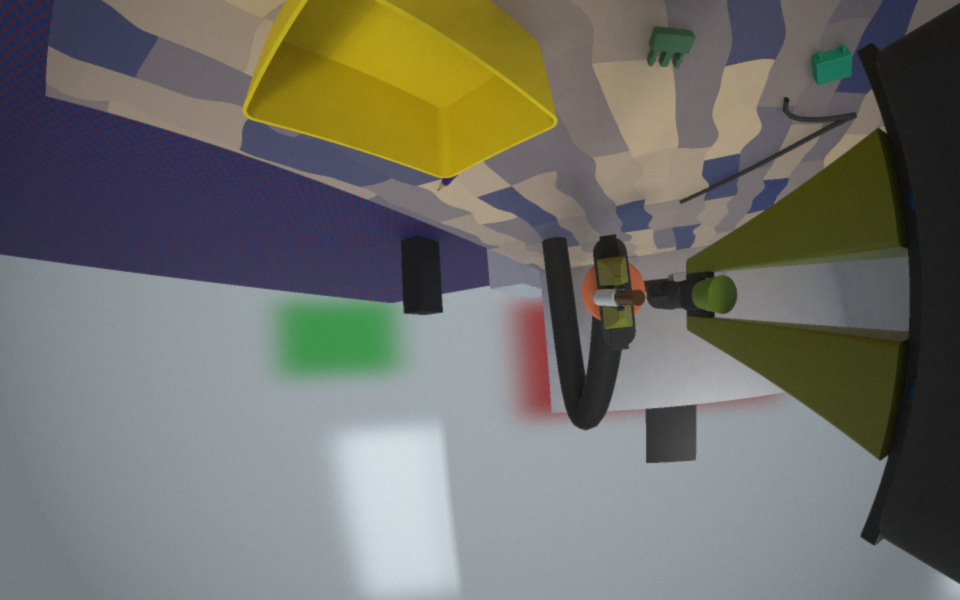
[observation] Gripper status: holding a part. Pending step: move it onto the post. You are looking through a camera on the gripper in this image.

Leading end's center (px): (658, 295)
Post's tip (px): (638, 297)
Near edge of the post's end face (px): (631, 297)
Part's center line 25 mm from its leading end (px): (680, 294)
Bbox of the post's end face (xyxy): [631, 289, 645, 305]
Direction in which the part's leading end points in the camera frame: [0.06, -0.01, 1.00]
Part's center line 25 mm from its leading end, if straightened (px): (683, 295)
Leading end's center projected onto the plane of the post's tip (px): (638, 295)
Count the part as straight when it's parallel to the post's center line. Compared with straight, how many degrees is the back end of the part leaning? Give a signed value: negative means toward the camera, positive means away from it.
-4.1°
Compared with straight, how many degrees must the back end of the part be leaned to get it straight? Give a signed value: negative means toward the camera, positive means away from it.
+4.1°
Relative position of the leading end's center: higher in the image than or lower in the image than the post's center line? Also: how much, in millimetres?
1 mm higher
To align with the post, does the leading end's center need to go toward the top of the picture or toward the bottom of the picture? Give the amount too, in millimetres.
1 mm down
